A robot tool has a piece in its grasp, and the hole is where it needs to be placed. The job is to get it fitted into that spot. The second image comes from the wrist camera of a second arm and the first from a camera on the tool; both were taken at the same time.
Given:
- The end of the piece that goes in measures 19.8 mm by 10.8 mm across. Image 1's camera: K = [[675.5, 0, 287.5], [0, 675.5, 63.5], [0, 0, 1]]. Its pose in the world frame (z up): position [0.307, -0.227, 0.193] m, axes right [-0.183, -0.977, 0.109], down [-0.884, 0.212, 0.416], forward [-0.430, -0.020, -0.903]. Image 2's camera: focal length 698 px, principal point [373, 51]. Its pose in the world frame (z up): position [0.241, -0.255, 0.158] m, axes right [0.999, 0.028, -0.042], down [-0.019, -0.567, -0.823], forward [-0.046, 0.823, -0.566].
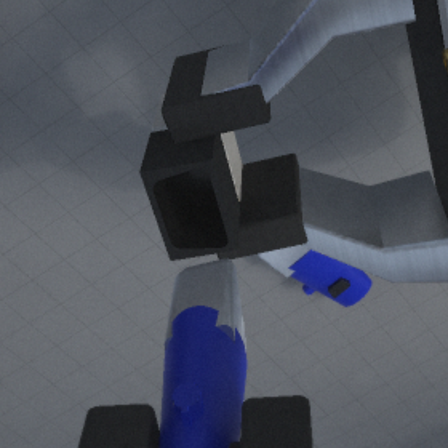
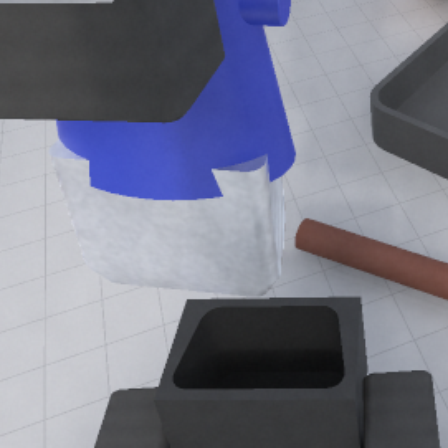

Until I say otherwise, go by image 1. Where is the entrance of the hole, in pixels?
[190, 212]
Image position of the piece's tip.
[211, 297]
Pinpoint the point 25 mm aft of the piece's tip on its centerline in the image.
[201, 420]
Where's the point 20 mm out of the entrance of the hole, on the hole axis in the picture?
[179, 283]
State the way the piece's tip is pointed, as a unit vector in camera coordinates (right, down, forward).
[-0.04, -0.41, 0.91]
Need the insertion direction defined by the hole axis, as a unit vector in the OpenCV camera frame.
[-0.03, -0.45, 0.89]
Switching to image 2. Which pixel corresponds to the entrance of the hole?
[264, 345]
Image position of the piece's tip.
[200, 254]
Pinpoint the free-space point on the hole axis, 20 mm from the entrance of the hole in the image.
[239, 228]
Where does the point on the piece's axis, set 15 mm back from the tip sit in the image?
[176, 141]
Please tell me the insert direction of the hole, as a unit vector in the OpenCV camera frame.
[0.06, 0.87, 0.49]
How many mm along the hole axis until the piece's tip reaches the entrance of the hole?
21 mm
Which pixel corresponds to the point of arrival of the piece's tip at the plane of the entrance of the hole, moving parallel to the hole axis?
[232, 383]
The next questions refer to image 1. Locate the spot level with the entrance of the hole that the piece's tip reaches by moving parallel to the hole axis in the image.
[218, 219]
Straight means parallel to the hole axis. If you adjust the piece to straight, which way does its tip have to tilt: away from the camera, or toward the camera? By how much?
Toward the camera, 2 degrees
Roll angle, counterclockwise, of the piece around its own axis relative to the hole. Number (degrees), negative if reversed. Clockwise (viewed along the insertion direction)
-6
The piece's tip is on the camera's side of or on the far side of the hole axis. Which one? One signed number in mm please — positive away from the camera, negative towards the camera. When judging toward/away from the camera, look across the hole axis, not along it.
1
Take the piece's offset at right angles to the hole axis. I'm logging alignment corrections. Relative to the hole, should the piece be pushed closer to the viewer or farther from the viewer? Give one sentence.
It should be pushed closer to the viewer.
